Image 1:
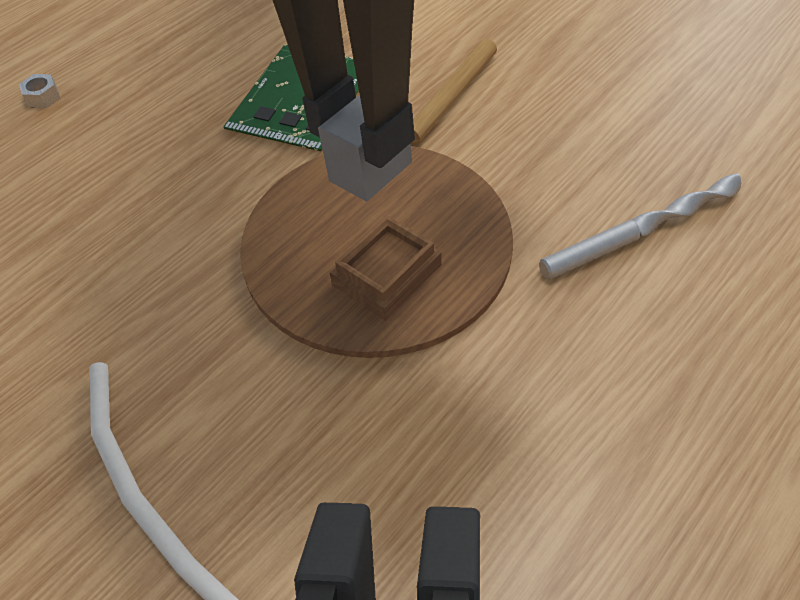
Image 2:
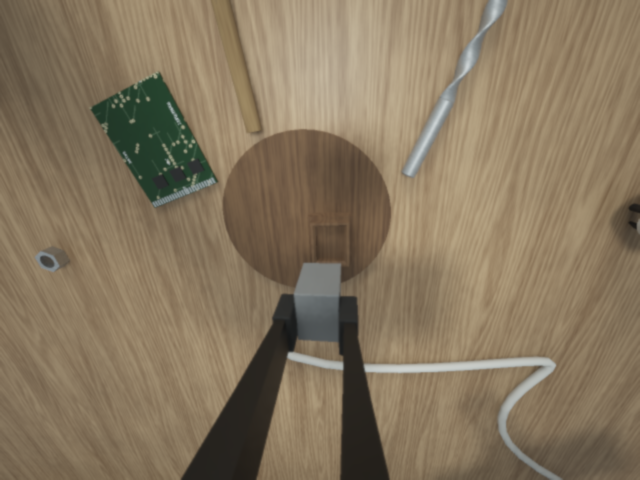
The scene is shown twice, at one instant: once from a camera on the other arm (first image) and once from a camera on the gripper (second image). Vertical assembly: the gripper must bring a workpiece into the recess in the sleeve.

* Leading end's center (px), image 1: (370, 172)
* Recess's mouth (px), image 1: (384, 252)
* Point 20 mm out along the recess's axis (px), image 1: (381, 217)
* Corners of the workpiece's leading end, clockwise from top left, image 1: (329, 182), (374, 144), (412, 162), (367, 202)
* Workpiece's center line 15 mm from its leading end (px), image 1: (365, 138)
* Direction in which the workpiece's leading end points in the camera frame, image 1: [0.08, 0.62, 0.78]
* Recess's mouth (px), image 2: (330, 245)
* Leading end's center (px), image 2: (323, 284)
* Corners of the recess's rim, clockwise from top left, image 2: (315, 227), (344, 227), (344, 262), (316, 262)
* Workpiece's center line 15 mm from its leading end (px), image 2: (319, 304)
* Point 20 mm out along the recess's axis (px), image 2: (329, 261)
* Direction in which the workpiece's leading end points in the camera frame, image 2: [0.11, -0.38, 0.92]
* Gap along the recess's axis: 41.4 mm
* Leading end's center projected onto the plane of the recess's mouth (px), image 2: (325, 245)
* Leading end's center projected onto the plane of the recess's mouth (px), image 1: (378, 249)
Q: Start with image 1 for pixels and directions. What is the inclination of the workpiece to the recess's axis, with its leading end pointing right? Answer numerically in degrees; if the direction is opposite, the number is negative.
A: 2
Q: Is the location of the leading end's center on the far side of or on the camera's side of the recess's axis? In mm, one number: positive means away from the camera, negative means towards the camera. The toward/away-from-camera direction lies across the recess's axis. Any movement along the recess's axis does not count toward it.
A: 1.7
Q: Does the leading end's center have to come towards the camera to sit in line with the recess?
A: Yes
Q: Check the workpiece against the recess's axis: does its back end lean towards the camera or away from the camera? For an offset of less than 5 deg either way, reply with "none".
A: none
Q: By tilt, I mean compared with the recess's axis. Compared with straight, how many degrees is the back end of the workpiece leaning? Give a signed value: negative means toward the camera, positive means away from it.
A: +2°
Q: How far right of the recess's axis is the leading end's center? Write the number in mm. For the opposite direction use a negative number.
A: -2.2
